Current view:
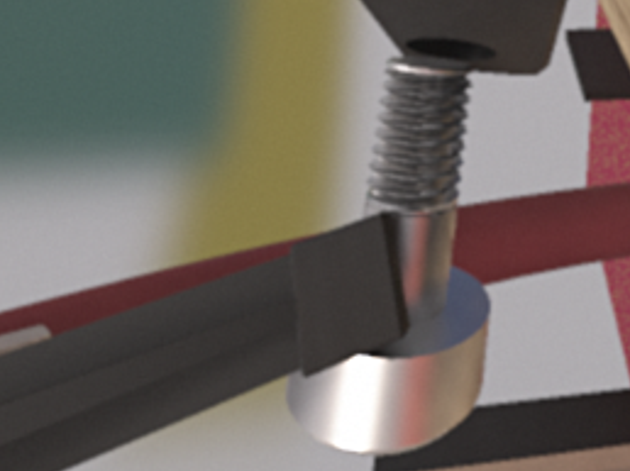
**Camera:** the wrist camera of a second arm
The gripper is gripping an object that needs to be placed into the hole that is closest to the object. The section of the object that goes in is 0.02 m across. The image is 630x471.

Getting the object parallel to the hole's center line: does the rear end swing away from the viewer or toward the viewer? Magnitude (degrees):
17° toward
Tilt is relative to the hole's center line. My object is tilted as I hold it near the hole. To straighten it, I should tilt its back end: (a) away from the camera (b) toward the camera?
b
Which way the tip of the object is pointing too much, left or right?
It points too much to the left.
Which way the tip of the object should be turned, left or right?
It should be turned to the right.
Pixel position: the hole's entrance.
(451, 50)
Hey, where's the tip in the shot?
(430, 62)
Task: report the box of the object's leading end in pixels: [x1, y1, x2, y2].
[389, 56, 471, 68]
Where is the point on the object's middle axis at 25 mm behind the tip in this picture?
(414, 183)
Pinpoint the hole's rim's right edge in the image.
(496, 55)
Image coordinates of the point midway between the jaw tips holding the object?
(415, 258)
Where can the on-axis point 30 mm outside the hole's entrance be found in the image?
(428, 201)
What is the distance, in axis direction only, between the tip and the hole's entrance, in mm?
3.1
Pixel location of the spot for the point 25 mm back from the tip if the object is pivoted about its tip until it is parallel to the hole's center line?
(409, 189)
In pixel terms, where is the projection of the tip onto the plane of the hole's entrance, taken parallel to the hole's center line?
(433, 48)
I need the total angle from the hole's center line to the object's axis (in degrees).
18
